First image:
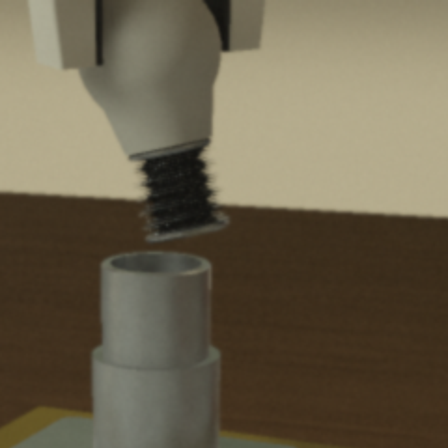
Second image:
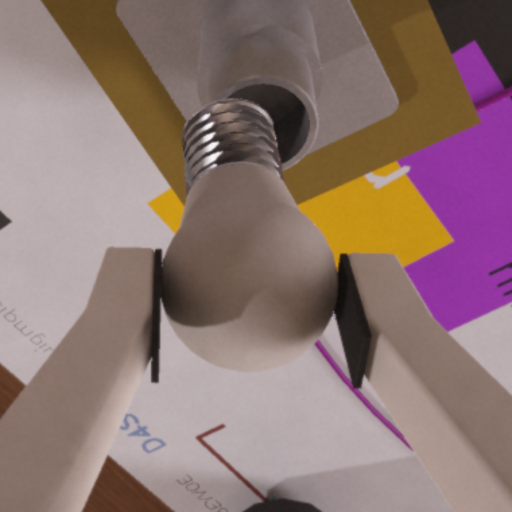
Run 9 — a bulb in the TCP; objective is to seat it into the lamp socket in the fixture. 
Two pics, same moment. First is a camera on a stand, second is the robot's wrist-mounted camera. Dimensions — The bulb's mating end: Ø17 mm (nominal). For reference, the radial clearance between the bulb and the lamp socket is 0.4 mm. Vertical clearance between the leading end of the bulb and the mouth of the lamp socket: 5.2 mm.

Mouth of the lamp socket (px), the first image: (156, 262)
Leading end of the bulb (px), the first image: (188, 234)
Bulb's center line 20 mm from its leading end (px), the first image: (165, 130)
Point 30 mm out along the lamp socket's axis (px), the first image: (155, 103)
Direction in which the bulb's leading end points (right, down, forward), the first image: [0.21, 0.96, 0.20]
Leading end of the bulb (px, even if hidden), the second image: (227, 132)
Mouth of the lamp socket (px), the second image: (261, 127)
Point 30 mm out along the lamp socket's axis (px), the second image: (265, 219)
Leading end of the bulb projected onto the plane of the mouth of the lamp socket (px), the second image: (227, 118)
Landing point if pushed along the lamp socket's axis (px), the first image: (188, 260)
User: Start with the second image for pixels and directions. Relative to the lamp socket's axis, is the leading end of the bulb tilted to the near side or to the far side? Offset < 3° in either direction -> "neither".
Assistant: Near side
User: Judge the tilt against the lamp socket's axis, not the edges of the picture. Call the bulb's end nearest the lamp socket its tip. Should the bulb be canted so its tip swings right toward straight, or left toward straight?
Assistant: Right
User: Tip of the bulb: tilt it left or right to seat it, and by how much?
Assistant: Right by 5°
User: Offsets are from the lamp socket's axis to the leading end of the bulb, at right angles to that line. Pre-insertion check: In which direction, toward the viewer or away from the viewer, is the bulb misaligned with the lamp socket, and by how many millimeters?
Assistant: Toward the viewer, 2 mm
